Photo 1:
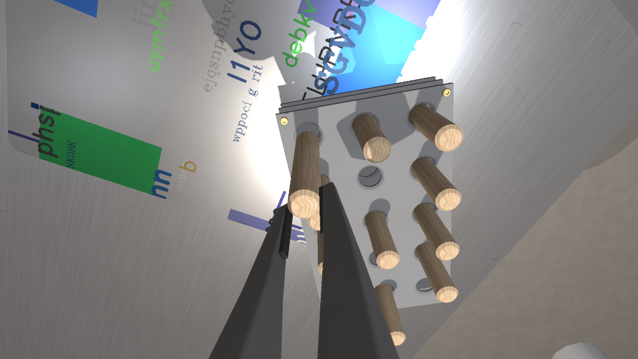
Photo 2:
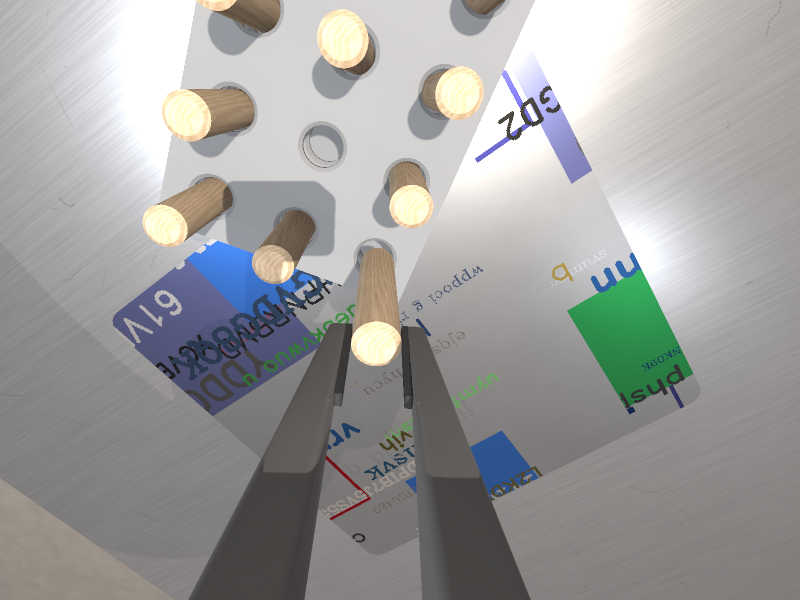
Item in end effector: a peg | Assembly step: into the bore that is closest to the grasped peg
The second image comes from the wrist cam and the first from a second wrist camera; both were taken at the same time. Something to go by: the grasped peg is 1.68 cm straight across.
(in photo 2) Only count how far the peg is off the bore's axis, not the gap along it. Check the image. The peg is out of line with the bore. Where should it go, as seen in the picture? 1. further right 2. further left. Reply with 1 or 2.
2
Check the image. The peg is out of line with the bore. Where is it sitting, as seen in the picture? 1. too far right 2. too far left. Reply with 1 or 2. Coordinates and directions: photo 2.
1
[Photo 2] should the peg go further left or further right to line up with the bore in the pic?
further left
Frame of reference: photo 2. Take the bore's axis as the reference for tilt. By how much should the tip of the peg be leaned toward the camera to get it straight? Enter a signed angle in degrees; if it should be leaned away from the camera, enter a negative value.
2°
